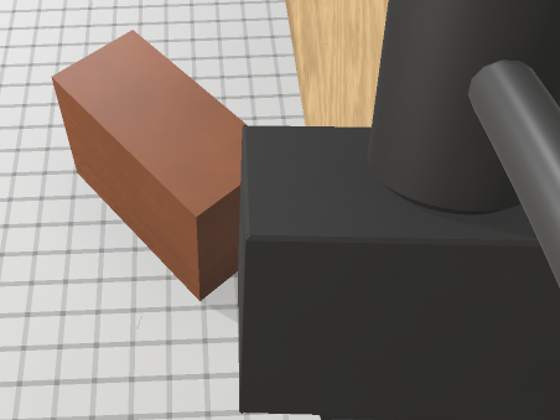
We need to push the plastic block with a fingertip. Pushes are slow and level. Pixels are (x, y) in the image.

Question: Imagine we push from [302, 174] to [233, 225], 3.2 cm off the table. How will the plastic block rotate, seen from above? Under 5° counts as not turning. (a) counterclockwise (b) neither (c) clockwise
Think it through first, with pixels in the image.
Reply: In the image, it goes mostly left.
The center of mass is at [166, 164]. Projected to the push's height, it's at [167, 174].
The push's line passes below the center of mass.
Pushing left, below the center of mass, turns it clockwise.
Answer: c
